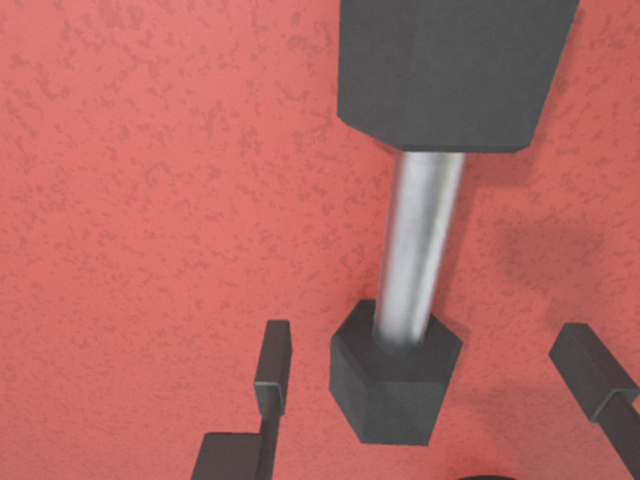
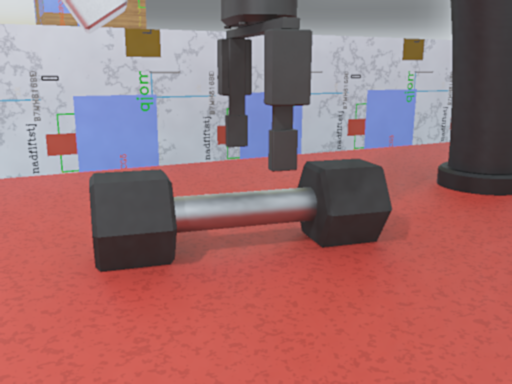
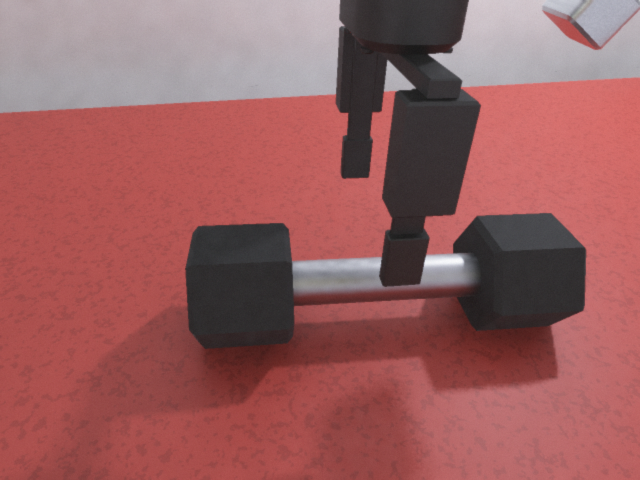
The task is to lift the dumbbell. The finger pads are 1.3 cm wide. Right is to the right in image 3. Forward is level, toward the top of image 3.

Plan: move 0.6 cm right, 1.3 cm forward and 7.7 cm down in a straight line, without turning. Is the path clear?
No
